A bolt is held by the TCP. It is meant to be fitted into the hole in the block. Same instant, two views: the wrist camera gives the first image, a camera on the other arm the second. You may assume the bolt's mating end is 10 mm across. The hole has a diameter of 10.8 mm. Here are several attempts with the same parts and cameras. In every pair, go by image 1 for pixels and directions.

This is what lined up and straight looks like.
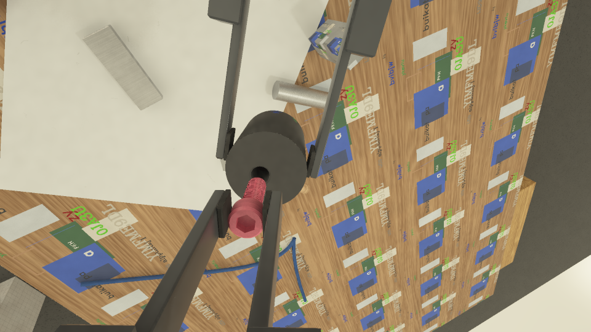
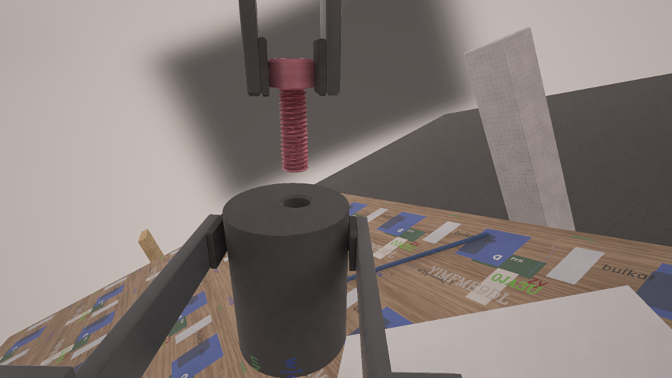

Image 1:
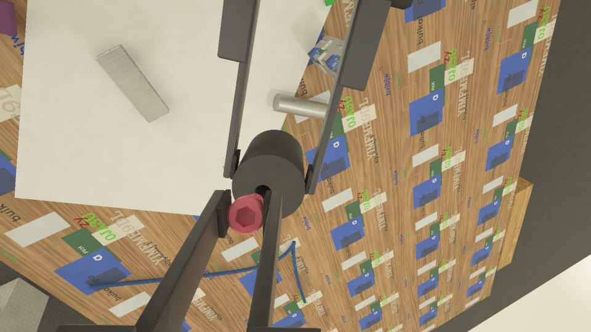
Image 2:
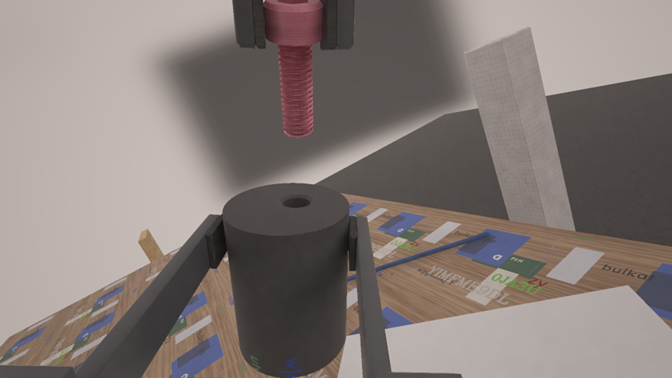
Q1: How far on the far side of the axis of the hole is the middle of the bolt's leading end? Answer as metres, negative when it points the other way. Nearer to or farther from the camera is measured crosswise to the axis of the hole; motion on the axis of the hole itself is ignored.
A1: -0.0087
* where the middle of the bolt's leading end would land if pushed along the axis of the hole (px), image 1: [261, 180]
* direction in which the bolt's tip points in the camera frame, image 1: [-0.04, -0.04, 1.00]

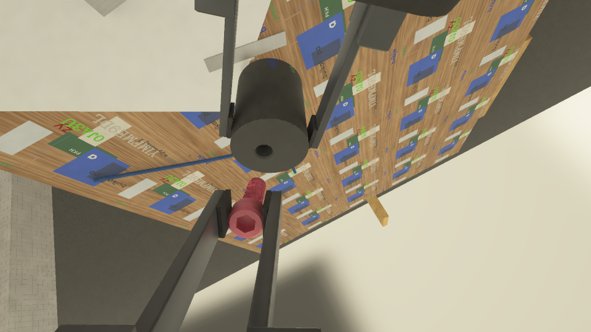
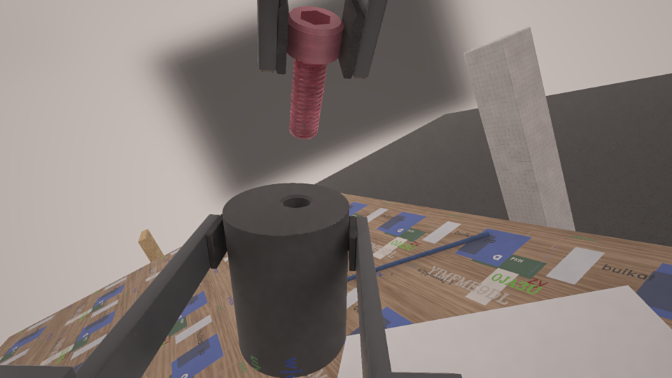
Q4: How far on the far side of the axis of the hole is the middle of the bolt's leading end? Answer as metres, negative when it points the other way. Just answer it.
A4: -0.0038
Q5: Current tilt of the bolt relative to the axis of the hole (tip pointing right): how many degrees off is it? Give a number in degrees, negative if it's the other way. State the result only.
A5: +6
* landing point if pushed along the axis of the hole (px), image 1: [258, 147]
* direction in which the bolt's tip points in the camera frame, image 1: [0.00, -0.36, 0.93]
